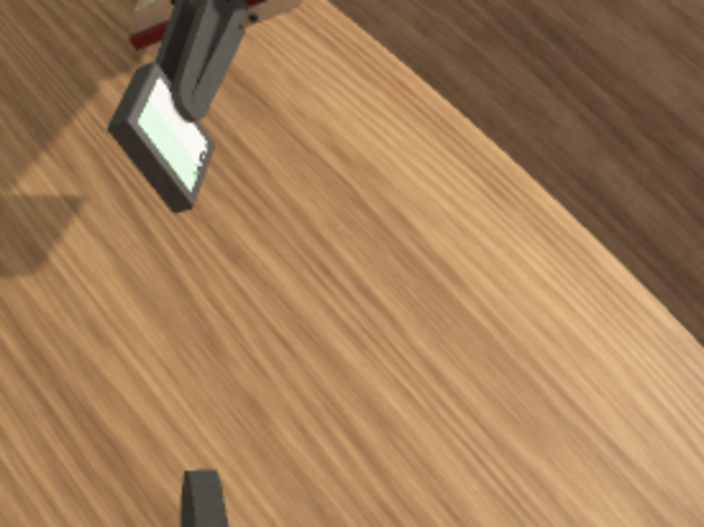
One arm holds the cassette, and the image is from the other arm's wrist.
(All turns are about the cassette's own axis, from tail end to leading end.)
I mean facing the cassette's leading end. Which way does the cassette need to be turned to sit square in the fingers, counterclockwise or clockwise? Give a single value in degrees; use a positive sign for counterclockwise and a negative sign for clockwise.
0
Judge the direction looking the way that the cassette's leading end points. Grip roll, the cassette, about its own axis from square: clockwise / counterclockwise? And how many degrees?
0 deg
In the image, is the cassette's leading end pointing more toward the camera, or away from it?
Toward
